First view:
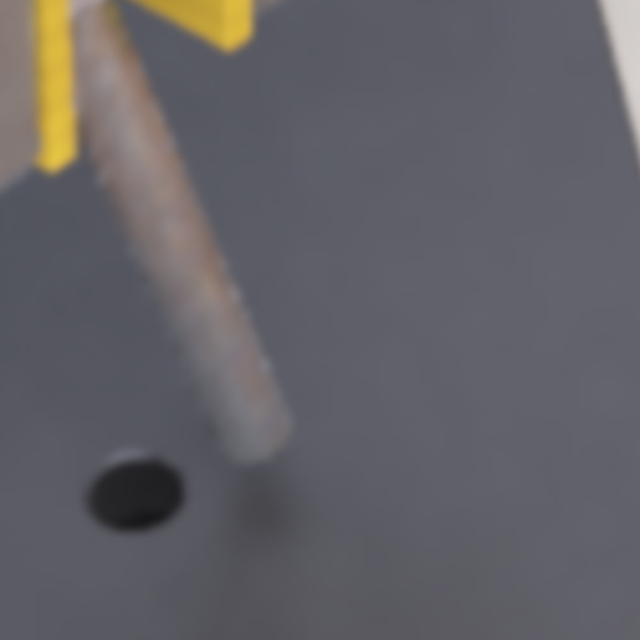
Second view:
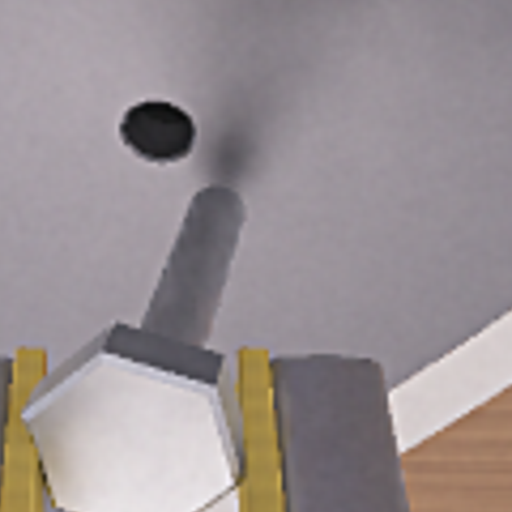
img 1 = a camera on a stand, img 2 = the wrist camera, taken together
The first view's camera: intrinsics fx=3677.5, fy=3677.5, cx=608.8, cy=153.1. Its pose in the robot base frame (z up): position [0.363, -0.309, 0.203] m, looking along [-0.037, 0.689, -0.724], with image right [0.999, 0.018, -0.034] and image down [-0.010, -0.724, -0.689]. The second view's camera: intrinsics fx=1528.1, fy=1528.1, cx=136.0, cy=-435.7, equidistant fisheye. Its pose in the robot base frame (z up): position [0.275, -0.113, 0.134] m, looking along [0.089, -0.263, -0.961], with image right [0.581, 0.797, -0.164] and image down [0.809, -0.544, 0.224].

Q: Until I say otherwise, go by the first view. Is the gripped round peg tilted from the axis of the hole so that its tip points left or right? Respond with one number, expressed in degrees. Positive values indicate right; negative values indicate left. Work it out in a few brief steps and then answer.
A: Tip at (256, 440)
30 mm back along its center line: (89, 53)
If it were straight, that would be at (200, 93)
The difference has a component of 100.7 px left
At about 18.21 px/mm, that's 100.7 / 18.21 = 5.5 mm
Its back end leans asin(5.5 / 30) = 11° that way, so its tip points right
So: +11
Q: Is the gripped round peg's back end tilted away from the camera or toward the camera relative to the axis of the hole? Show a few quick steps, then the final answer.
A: If it were straight, the gripped round peg would be seen about 40° from end-on
It's seen about 52° from end-on
Its back end leans 52 - 40 = 12° away from the camera, so its tip points toward the camera
So: away
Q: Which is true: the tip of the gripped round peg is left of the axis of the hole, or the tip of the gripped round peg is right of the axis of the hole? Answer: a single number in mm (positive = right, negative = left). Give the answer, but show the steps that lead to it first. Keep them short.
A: Tip at (256, 440), hole at (135, 491)
Gap along the axis ≈ 3.2 mm
Pushed straight in, it lands at (261, 473)
Its miss has a component of 127.0 px right
Scale that way ≈ 16.47 px/mm
Offset = 127.0 / 16.47 = 7.7 mm
So: +7.7
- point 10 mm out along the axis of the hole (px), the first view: (114, 385)
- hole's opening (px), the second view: (158, 132)
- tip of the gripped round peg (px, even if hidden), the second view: (217, 209)
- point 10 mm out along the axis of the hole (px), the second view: (138, 201)
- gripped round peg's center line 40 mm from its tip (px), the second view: (134, 443)
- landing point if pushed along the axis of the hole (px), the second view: (222, 188)
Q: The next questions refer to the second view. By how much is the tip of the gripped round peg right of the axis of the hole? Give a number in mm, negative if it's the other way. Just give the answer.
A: +6.4
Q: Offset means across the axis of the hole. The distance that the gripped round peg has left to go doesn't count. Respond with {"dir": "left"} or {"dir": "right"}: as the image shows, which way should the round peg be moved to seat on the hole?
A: {"dir": "left"}
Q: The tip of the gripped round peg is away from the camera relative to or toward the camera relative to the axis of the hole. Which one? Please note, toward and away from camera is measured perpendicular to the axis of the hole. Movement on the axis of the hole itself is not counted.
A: away
